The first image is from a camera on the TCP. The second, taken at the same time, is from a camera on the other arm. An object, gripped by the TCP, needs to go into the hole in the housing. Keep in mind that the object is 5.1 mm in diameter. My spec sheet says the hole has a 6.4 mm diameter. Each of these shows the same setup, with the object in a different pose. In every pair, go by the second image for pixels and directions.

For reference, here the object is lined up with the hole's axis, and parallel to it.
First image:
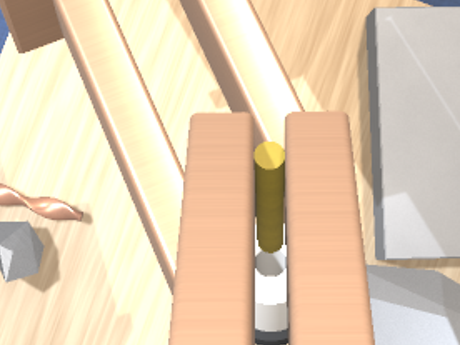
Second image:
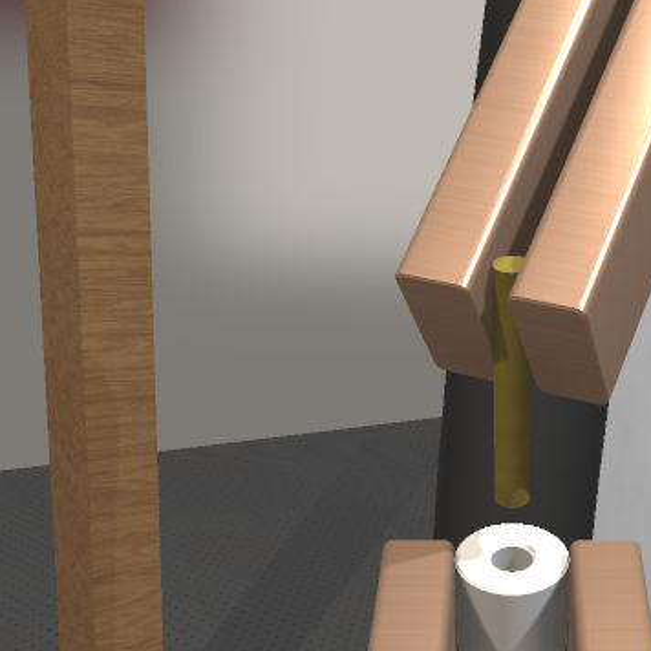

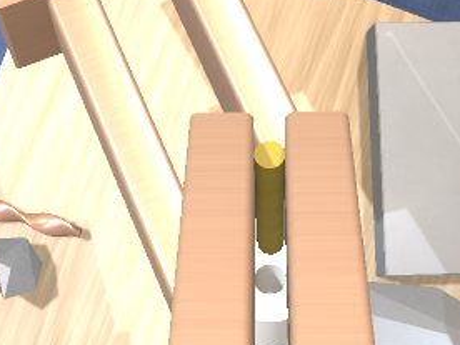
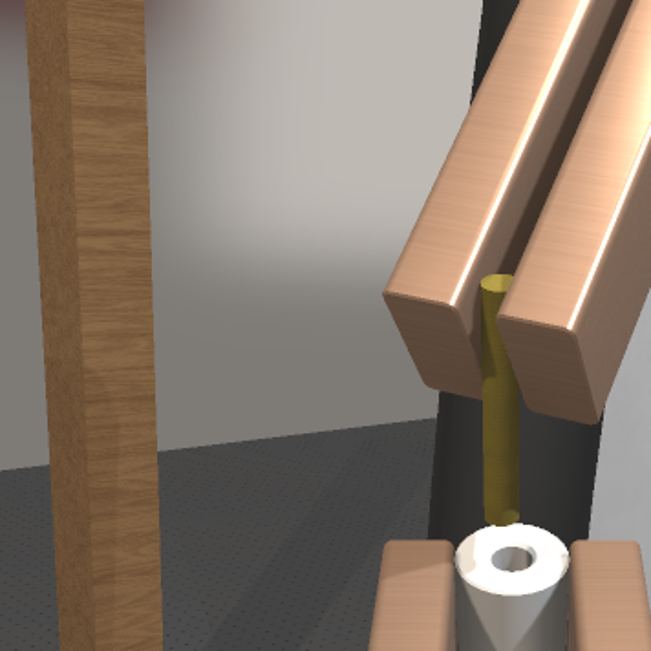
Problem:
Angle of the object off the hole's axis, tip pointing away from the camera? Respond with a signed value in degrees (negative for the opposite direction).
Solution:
0
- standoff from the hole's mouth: 9.9 mm

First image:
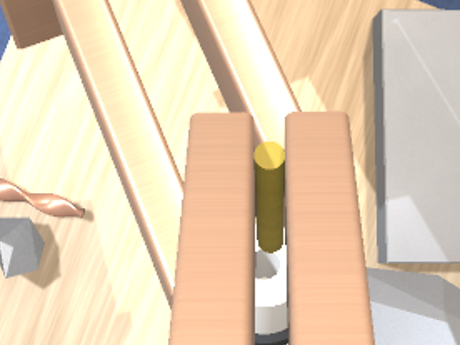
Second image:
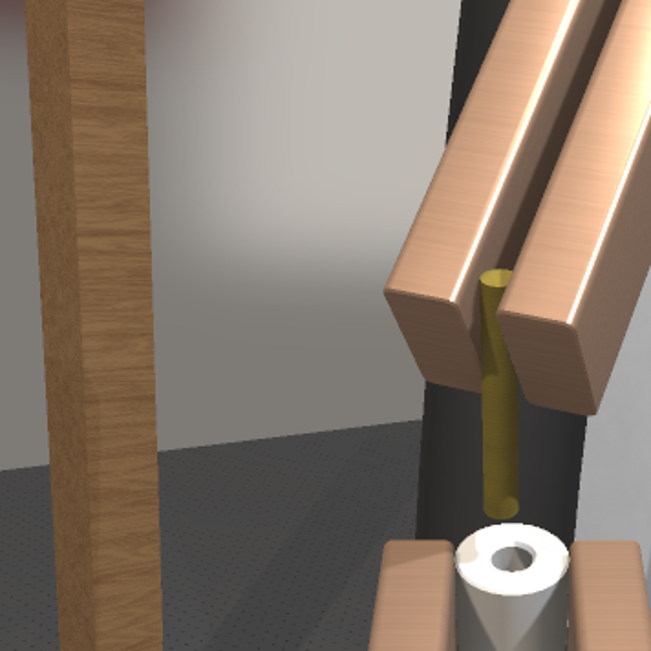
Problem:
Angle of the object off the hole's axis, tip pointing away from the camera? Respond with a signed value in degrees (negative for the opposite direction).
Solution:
0
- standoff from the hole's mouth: 9.2 mm

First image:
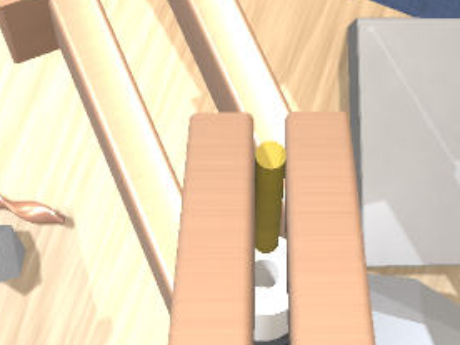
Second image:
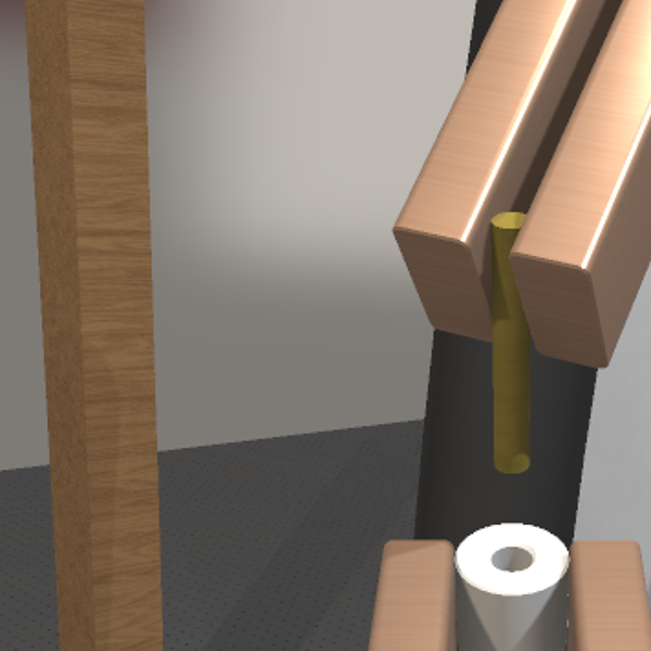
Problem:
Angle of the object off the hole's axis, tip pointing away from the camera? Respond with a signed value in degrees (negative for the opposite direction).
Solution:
0
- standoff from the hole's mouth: 17.0 mm

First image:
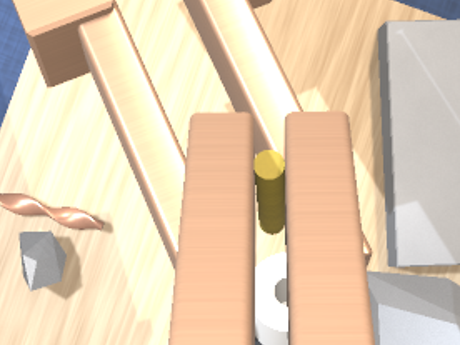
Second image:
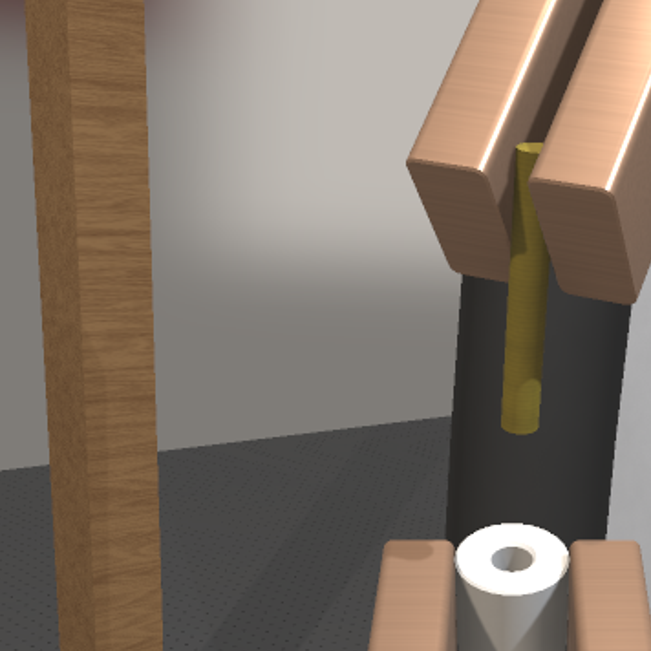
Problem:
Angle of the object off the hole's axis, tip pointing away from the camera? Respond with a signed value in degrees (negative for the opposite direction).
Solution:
-7
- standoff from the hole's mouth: 26.9 mm

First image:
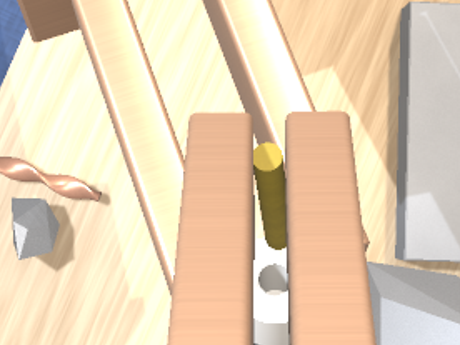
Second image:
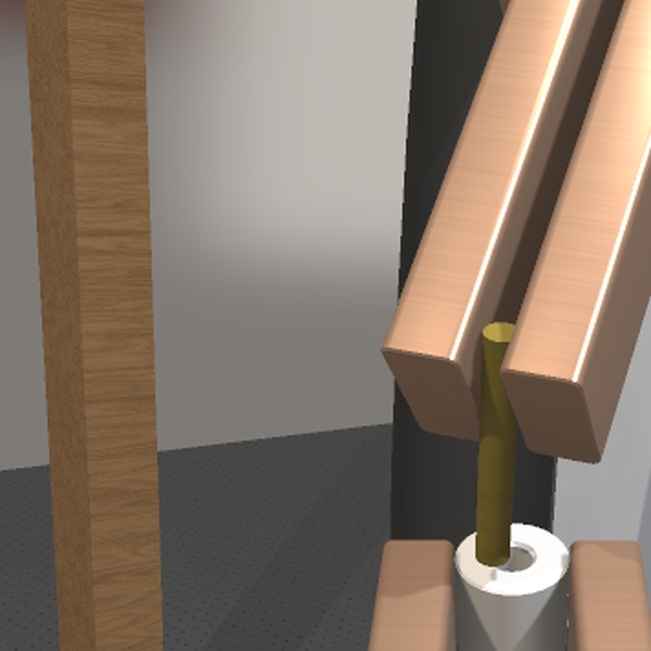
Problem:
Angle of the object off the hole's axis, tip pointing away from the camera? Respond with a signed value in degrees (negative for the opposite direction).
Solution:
1
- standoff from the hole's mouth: 4.8 mm
